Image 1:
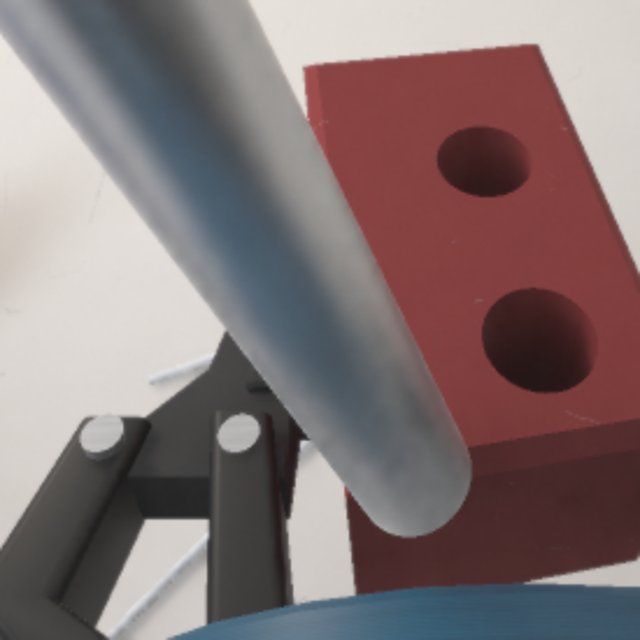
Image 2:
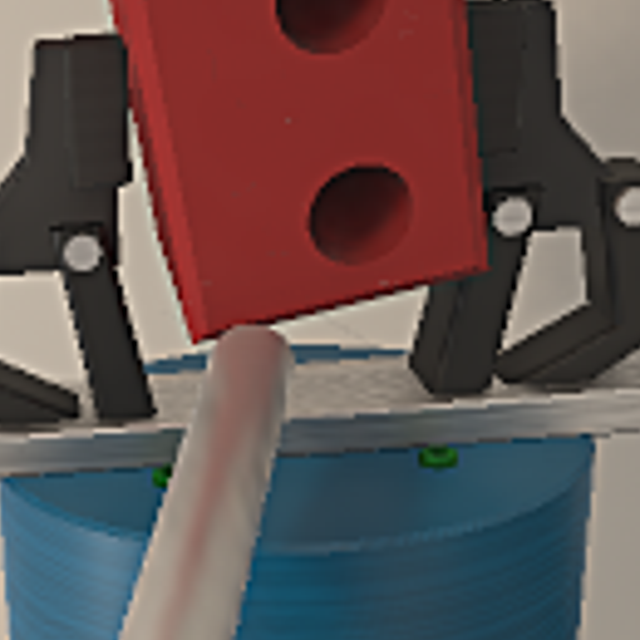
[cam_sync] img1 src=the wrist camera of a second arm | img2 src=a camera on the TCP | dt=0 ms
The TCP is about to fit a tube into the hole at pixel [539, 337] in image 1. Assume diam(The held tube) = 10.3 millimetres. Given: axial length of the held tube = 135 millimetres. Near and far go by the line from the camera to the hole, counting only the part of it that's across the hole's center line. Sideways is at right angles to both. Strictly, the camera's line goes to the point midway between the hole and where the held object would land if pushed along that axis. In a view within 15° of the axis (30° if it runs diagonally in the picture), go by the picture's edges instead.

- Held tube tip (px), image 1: [414, 473]
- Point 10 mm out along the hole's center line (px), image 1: [552, 284]
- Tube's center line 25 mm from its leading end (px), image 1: [320, 321]
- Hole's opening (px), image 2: [360, 215]
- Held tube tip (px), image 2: [252, 363]
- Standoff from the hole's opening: 4 mm
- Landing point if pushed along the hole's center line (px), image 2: [246, 348]
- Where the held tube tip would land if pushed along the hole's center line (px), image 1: [413, 492]
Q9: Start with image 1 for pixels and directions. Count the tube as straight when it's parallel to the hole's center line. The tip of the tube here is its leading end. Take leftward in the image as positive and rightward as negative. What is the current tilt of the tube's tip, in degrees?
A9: -15.6°
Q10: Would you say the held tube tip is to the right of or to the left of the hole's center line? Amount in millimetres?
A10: 10 mm left
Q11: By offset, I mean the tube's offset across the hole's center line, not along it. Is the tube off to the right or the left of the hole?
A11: It's off to the left.
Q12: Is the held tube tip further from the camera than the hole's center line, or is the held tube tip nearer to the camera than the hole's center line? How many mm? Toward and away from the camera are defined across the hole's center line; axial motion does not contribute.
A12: 18 mm nearer
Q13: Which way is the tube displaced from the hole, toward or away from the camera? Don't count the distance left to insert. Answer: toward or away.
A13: toward
